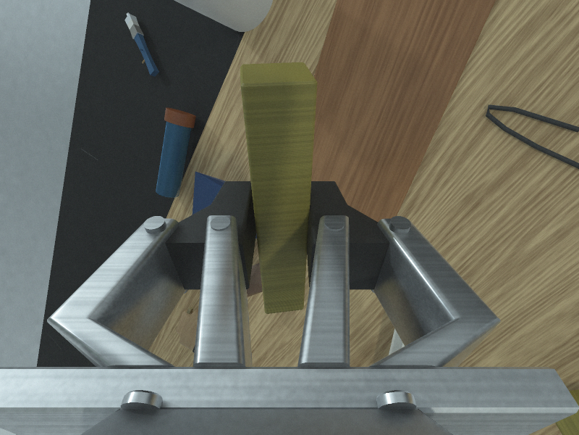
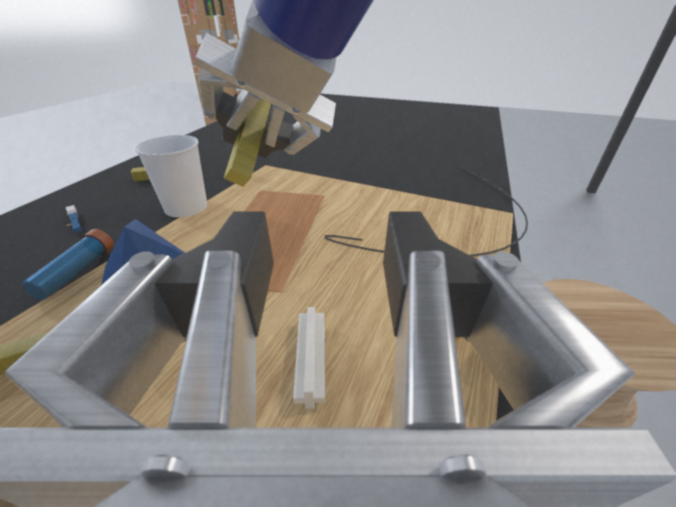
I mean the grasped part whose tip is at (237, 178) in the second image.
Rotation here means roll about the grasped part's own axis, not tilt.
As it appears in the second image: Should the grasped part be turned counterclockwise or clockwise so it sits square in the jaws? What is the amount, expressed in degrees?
8° counterclockwise
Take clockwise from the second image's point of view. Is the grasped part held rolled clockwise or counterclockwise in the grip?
Clockwise
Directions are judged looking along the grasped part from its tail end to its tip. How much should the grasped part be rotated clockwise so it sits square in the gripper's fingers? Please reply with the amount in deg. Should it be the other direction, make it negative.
8
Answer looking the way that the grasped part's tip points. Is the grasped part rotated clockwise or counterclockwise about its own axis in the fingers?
Counterclockwise
